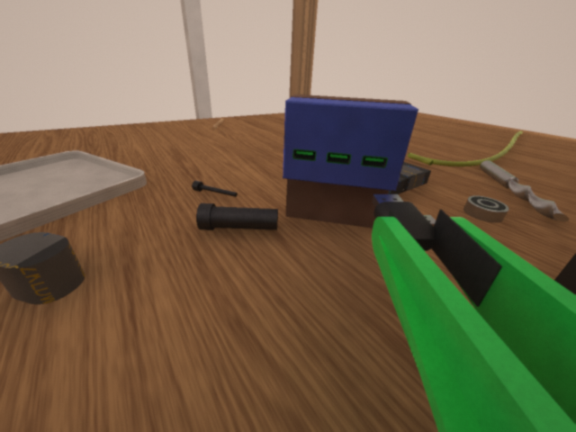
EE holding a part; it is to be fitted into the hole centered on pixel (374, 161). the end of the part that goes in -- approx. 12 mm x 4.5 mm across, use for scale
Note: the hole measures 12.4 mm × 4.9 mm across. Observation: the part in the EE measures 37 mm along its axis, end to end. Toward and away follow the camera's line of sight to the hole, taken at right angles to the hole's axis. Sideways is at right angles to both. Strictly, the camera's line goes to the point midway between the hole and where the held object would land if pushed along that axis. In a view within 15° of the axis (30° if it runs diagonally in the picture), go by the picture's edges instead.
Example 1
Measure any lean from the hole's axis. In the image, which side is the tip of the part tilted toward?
Left

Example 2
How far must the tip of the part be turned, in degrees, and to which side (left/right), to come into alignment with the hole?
10 degrees, right

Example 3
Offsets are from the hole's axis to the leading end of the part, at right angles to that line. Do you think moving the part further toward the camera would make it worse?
No

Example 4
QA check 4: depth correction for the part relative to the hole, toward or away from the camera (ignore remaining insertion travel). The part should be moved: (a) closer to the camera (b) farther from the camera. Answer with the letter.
a

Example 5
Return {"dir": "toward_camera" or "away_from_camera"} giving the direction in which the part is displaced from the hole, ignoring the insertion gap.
{"dir": "away_from_camera"}

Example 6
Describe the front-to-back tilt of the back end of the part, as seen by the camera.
Leaning away from the camera
